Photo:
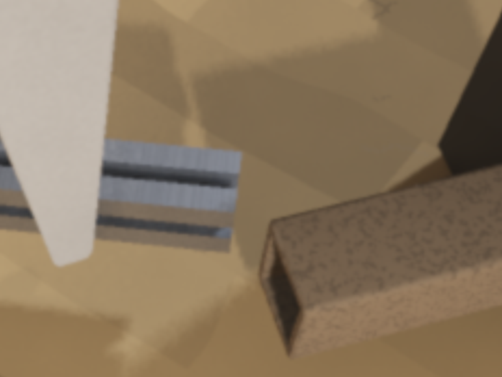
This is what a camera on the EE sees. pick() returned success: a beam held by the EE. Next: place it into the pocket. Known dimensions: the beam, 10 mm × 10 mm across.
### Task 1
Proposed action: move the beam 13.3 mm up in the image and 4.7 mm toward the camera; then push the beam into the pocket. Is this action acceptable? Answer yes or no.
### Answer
No. That move goes the wrong way. Swing the beam's rear end 20 deg down in the image and 13 deg toward the camera, pivoting on its tip. Move the beam 13.3 mm down in the image and 4.7 mm toward the camera. Then push it straight in.

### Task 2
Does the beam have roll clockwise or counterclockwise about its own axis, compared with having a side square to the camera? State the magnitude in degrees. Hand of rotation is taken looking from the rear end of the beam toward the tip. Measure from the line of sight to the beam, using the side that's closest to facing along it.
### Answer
36 deg counterclockwise
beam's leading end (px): (235, 203)
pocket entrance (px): (279, 292)
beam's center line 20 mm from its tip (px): (95, 189)
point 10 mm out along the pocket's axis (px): (210, 310)
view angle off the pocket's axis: 74 deg
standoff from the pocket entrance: 2.2 mm
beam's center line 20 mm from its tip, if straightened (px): (97, 236)
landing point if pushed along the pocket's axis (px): (250, 200)
